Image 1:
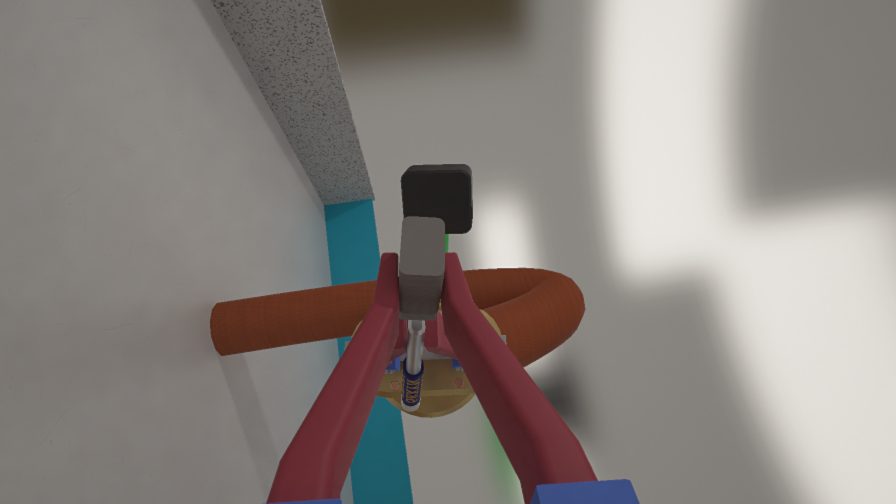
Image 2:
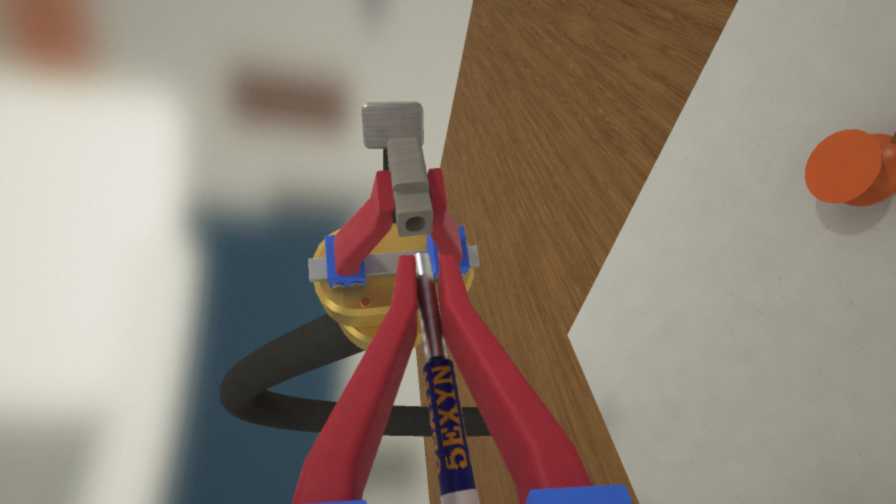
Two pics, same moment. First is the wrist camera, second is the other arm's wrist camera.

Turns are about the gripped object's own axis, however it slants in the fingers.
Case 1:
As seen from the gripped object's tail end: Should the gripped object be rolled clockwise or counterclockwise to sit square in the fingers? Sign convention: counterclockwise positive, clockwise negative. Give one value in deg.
4

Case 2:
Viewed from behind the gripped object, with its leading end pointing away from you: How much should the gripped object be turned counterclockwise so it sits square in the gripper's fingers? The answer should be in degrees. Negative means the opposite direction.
4

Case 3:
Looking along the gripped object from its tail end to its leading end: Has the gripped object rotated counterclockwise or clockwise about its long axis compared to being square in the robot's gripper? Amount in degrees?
Clockwise, 4°
